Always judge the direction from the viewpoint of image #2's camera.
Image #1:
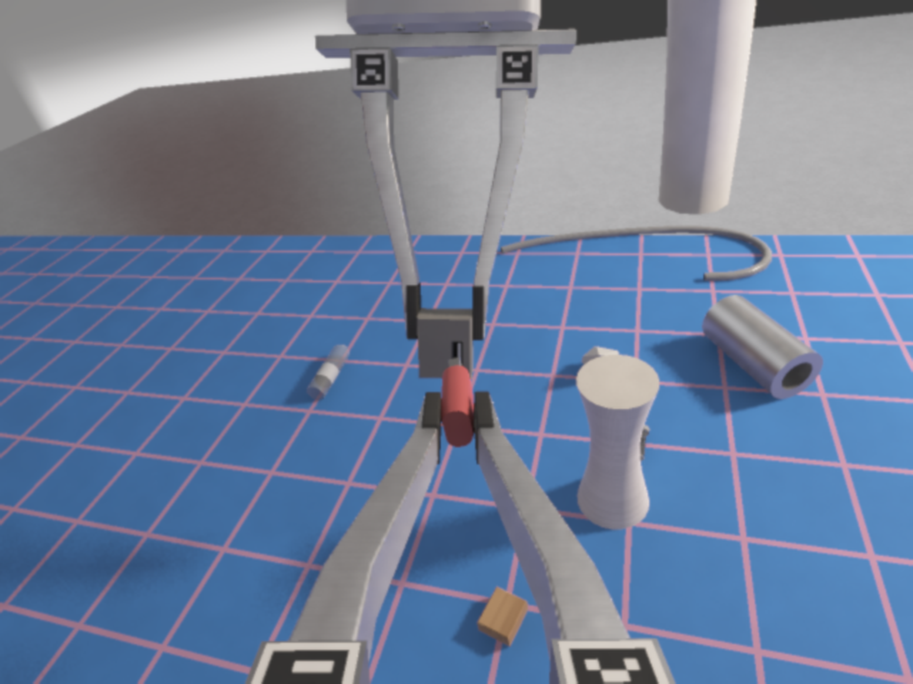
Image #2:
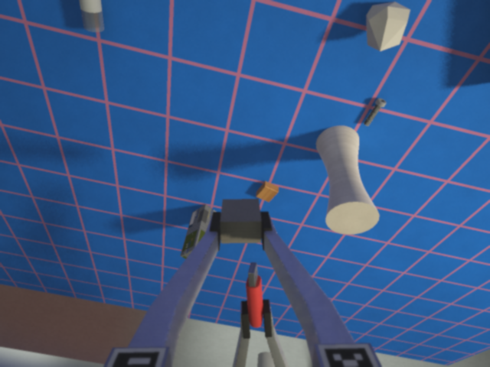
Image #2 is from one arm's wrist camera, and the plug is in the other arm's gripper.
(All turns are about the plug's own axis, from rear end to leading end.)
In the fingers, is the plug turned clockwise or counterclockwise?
Clockwise
